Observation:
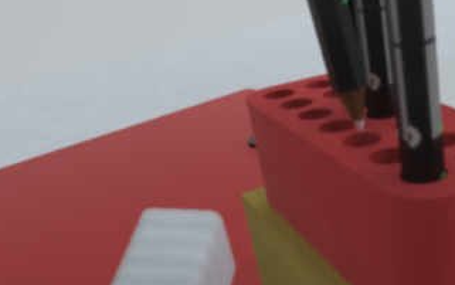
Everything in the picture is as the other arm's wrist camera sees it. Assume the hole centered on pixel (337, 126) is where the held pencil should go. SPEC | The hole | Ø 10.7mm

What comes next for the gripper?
Tilt the held pencil's tail end 7° to the right, pivoting on its bottom. Move the held pencil 6.3 mm to the left and 6.4 mm further from the camera. Then slide it straight in.
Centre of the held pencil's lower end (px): [361, 129]
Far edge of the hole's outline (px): [336, 120]
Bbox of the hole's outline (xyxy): [317, 119, 356, 132]
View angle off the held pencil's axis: 71°
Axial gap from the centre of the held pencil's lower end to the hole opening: 0.2 mm
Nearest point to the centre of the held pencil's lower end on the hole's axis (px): [336, 125]
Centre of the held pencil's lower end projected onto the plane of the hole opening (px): [361, 130]
